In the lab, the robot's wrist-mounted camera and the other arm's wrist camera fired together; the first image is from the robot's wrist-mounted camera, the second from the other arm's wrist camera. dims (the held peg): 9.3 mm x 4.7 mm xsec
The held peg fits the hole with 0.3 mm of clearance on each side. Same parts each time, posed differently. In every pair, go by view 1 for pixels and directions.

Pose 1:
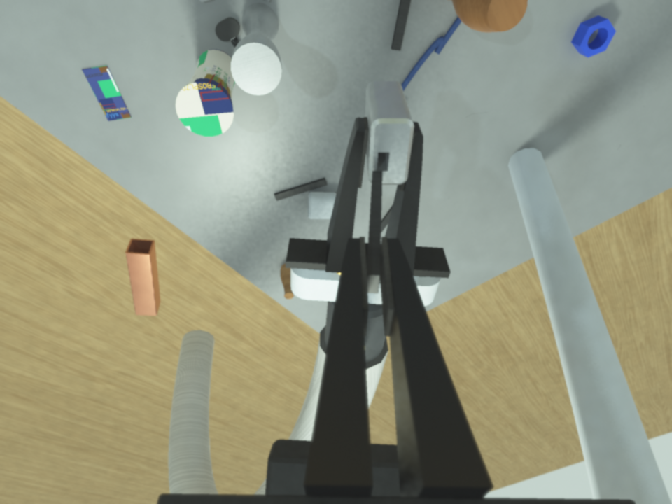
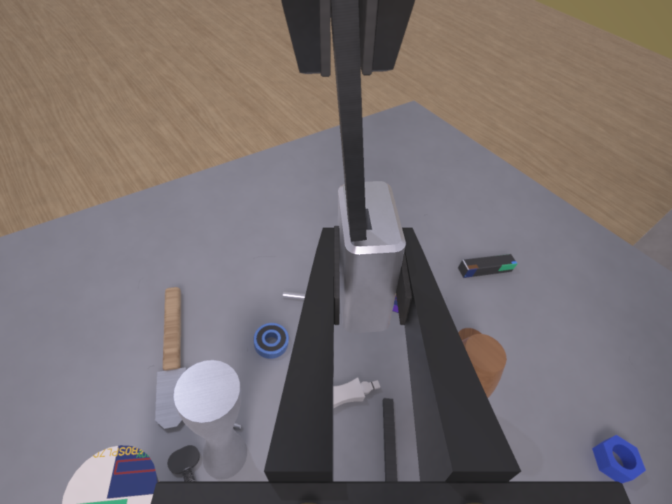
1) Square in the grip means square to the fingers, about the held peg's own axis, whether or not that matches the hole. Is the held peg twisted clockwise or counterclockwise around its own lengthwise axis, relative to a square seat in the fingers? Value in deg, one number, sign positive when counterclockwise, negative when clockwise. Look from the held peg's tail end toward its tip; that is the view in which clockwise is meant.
0

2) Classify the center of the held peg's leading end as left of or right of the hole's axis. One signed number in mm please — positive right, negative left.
-4

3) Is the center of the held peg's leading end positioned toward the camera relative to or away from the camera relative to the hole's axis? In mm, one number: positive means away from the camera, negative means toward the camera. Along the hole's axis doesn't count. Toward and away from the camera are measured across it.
7

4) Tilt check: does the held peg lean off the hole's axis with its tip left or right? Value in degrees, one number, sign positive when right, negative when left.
5

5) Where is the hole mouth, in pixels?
(383, 161)

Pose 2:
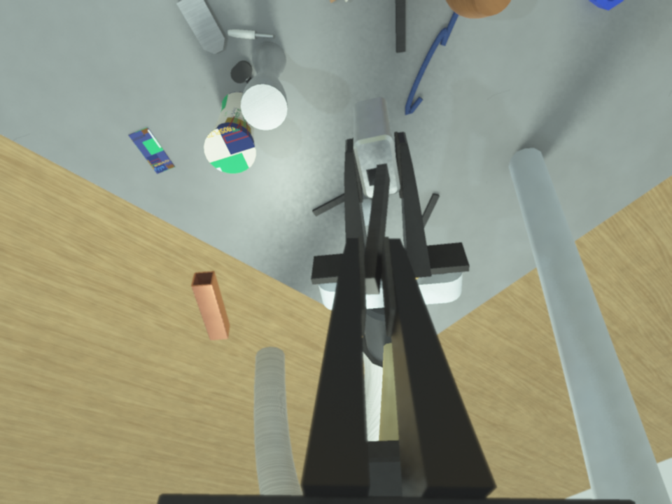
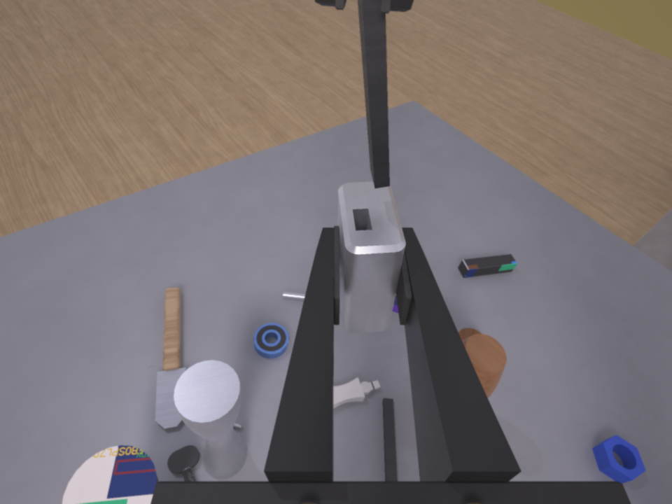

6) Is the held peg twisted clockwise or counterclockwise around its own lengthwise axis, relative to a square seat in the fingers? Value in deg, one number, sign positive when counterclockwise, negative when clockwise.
14

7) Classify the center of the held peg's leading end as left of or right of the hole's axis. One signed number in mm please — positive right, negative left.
5

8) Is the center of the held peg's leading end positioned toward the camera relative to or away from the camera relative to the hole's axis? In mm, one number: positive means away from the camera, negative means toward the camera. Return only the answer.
-8

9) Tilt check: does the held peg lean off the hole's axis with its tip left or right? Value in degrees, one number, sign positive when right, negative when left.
7

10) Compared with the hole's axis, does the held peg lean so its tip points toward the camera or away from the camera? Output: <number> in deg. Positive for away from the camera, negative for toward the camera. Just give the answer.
-4

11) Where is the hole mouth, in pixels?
(372, 177)
